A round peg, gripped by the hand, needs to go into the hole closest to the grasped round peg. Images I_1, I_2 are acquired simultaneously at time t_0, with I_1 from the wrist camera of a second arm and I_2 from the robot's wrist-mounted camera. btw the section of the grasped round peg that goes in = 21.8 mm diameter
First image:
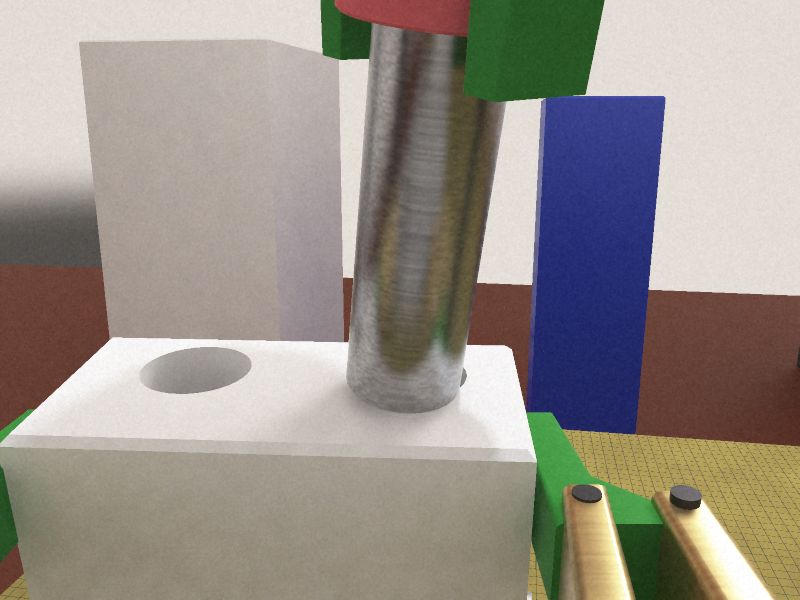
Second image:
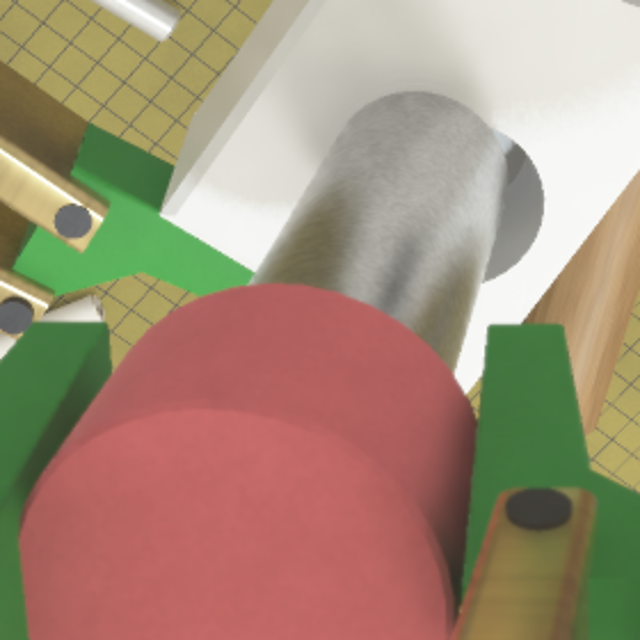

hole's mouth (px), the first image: [411, 373]
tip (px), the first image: [403, 378]
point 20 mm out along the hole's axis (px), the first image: [411, 278]
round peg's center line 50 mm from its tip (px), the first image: [433, 118]
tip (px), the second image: [419, 177]
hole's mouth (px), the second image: [454, 205]
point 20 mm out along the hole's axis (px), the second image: [461, 274]
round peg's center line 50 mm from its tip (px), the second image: [331, 374]
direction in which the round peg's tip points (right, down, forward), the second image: [0.09, -0.30, 0.95]
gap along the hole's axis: 2.0 mm
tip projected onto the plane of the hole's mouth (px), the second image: [418, 170]
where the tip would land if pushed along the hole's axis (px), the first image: [403, 387]
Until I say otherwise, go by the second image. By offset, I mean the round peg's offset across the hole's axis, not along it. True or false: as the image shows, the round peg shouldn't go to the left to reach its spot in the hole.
True
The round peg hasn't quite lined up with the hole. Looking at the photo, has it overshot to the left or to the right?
It has overshot to the left.
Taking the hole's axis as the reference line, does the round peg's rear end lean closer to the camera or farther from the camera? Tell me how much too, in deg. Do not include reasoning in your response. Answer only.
closer, 1 degree
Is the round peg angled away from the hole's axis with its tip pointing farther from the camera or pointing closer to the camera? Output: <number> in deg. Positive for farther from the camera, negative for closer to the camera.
1
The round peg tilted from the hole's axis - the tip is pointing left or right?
right
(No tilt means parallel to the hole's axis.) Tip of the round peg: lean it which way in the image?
Left
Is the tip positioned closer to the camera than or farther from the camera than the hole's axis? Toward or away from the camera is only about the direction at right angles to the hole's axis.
closer
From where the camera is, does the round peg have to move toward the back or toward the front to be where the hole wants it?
back
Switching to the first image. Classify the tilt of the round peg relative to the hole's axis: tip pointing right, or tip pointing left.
left
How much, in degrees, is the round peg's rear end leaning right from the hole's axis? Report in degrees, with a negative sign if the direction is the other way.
6
